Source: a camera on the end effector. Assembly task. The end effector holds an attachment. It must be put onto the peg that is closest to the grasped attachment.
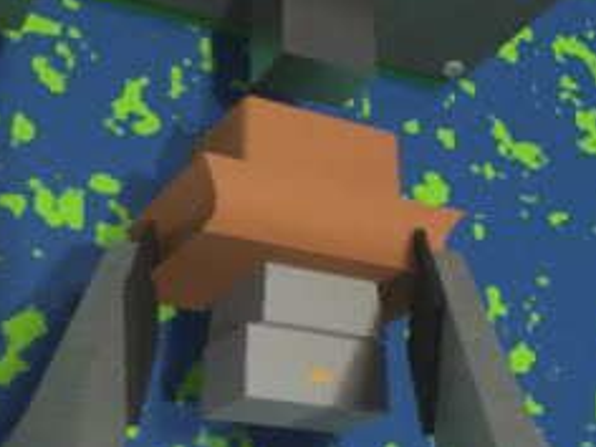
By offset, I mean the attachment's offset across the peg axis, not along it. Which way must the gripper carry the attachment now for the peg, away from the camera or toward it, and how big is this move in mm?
Away from the camera, 2.3 mm.
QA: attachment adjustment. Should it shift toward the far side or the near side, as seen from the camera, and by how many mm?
Far side, 2.3 mm
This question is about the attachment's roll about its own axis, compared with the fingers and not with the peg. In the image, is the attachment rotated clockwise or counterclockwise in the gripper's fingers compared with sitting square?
clockwise
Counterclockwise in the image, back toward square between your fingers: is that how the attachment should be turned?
Yes
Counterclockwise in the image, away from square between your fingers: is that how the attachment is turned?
No
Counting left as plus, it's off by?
4.2 mm
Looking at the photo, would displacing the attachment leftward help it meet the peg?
No
